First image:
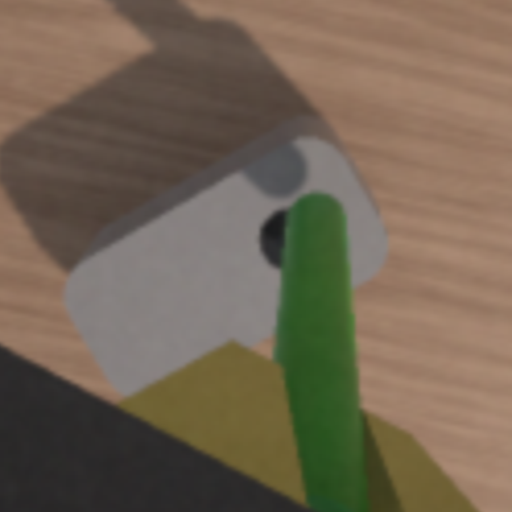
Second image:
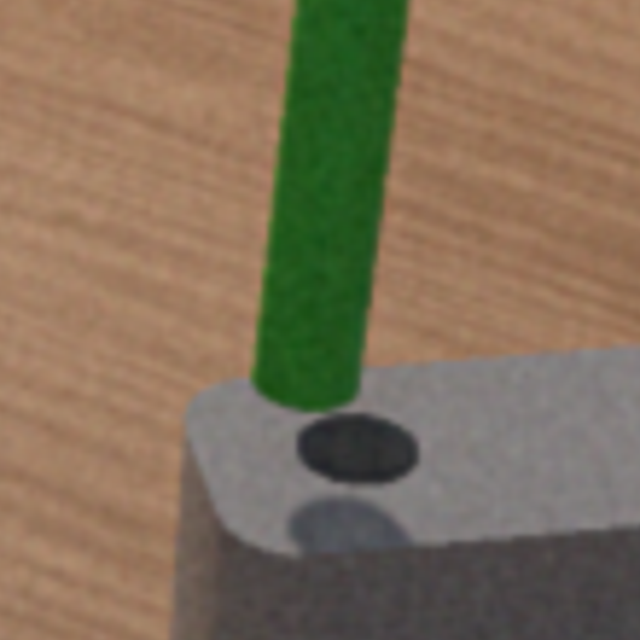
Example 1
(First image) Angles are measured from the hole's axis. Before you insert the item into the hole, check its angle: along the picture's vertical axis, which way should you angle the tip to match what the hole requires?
Down

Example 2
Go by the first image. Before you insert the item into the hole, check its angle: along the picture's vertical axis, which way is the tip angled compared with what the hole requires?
Up

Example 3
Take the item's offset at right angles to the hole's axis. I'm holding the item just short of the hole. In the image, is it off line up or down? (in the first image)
up

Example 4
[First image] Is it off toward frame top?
Yes

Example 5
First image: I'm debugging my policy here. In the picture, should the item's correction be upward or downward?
Downward

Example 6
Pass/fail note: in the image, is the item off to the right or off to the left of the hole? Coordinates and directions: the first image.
Off to the right

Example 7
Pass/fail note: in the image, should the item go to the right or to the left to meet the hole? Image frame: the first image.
To the left

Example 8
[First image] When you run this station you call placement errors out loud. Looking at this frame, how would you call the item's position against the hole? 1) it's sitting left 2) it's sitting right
2
